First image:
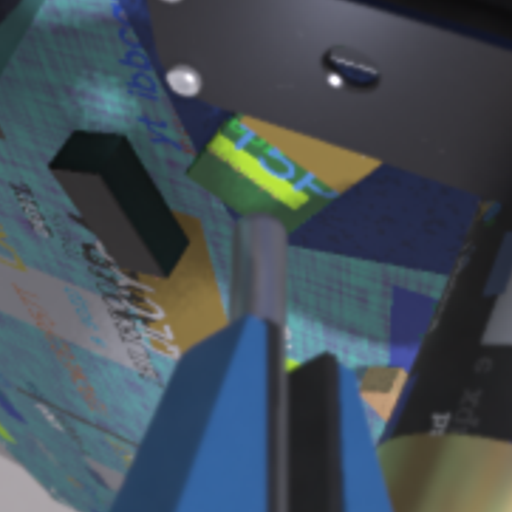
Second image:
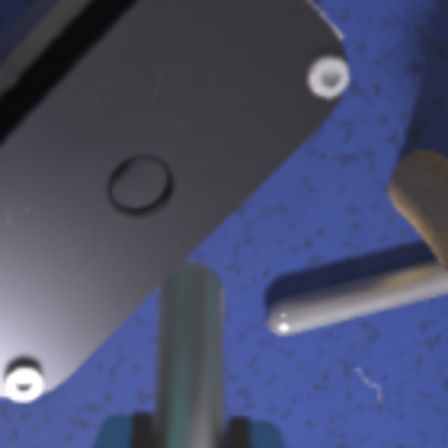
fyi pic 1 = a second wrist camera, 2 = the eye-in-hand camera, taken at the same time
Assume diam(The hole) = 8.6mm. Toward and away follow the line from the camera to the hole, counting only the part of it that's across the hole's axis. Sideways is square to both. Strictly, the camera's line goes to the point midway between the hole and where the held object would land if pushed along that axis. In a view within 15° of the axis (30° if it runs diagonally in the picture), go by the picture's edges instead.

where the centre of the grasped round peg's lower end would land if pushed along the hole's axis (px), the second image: (141, 177)
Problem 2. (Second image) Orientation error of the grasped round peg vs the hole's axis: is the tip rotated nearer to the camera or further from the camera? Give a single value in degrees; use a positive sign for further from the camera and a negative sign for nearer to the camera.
-14.4
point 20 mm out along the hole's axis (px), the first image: (298, 162)
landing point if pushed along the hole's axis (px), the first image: (343, 72)
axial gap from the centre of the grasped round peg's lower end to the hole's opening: 30 mm
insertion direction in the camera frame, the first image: [0.44, -0.76, 0.48]
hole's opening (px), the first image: (350, 70)
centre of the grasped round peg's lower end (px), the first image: (259, 218)
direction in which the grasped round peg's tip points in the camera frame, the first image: [0.03, -0.77, 0.64]
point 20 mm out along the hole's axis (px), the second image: (171, 243)
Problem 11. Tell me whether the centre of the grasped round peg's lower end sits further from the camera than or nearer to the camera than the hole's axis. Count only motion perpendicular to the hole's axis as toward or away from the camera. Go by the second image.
nearer
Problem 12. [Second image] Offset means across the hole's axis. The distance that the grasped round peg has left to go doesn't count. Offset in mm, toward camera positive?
1 mm
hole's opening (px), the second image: (141, 186)
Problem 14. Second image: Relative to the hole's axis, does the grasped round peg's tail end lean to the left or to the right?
left
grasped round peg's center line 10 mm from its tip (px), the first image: (258, 276)
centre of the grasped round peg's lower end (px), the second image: (191, 269)
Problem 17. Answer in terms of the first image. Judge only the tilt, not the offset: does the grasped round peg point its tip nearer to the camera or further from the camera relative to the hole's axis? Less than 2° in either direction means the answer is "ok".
further
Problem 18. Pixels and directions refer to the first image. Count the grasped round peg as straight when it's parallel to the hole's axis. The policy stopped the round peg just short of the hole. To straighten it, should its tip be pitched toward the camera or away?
Its tip should be pitched toward the camera.
